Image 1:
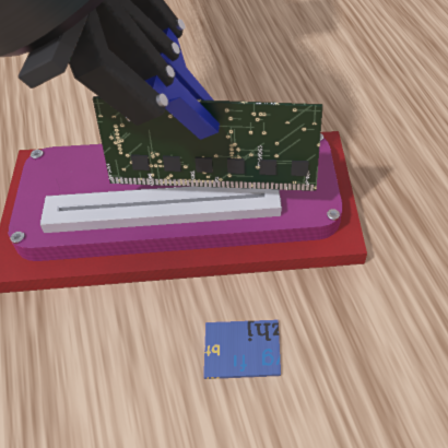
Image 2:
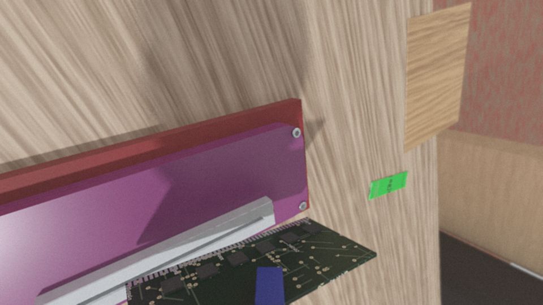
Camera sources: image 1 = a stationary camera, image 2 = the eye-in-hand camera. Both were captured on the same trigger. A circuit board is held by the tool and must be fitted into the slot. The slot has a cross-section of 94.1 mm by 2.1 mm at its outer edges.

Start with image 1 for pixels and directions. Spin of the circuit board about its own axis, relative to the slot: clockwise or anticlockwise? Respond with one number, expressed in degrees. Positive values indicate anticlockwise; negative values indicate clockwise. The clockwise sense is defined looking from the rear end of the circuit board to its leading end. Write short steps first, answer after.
Across its leading end, its midline runs from (115, 182) to (310, 189)
Matched to the slot, that would run from (113, 192) to (309, 180)
So it's rolled about 8° clockwise
=> -8
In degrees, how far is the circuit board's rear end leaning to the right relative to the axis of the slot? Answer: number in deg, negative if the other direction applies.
2
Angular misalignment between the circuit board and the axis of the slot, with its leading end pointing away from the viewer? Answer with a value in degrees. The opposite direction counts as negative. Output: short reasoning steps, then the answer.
If it were straight, the circuit board would be seen about 38° from end-on
It's seen about 47° from end-on
Its rear end leans 47 - 38 = 9° away from the viewer, so its leading end points toward the viewer
=> -9
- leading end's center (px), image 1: (213, 186)
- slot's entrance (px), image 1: (163, 201)
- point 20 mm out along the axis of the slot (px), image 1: (157, 173)
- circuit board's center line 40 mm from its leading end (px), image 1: (208, 115)
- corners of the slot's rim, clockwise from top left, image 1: (63, 206), (260, 192), (261, 196), (62, 210)
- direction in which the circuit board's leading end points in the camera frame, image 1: [-0.02, 0.79, 0.62]
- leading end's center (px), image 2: (232, 245)
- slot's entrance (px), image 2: (180, 258)
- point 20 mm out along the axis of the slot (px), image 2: (192, 285)
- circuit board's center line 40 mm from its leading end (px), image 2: (275, 291)
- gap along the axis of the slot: 8.7 mm
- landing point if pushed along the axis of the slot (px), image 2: (224, 236)
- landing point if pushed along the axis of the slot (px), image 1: (214, 197)
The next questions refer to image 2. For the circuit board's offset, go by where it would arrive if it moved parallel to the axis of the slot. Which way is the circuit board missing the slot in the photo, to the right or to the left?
It's missing it to the right.
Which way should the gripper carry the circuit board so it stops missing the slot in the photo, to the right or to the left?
It should carry it to the left.
